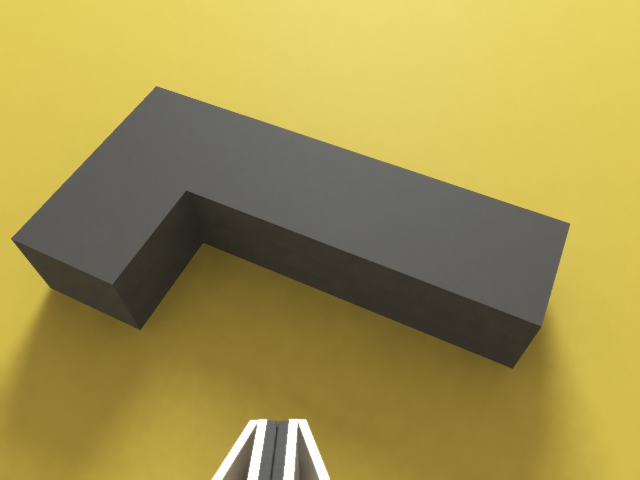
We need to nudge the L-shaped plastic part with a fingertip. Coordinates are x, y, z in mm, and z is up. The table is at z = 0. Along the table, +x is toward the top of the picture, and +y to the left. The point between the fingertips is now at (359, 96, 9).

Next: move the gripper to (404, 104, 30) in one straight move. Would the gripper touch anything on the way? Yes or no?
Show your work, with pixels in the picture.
Path of the gripper's tip: (279, 453) to (248, 220)
Height above the table: 9 mm to 30 mm
Nothing is in the way.
Answer: No
